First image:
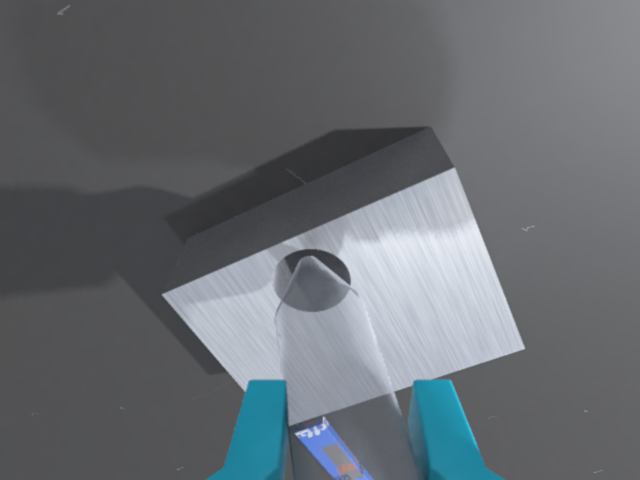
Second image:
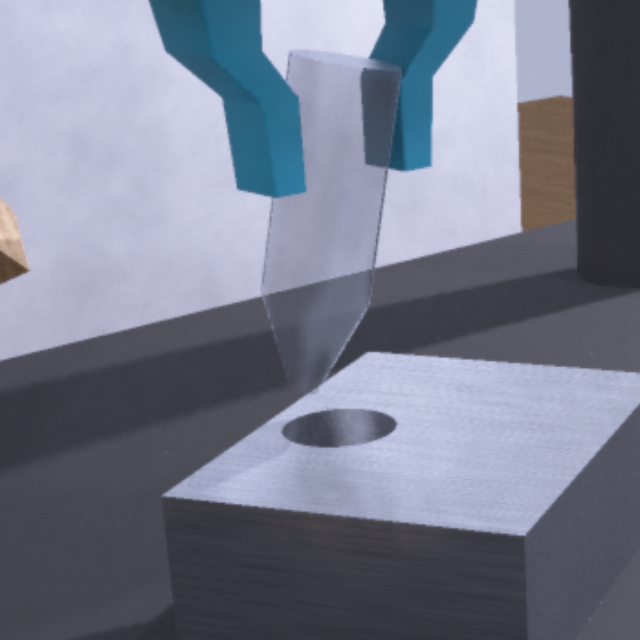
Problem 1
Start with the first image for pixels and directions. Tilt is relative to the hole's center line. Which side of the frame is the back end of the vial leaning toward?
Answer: Right
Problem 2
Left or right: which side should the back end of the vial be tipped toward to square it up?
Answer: Left
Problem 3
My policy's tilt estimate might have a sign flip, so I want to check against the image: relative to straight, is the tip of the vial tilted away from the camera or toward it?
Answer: The tip is tilted toward the camera.
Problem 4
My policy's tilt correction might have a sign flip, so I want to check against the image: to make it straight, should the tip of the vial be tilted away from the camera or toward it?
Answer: The tip should be tilted away from the camera.
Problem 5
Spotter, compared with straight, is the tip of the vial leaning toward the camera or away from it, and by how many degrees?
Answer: Toward the camera, 4.8°
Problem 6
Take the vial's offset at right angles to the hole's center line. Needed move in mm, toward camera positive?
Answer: -12.6 mm
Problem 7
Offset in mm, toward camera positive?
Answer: 12.6 mm
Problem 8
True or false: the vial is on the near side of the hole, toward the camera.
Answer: True
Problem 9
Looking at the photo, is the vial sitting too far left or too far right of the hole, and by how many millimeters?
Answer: Too far left, 1.4 mm
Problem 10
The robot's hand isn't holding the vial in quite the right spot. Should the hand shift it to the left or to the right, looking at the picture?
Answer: It should shift it to the right.
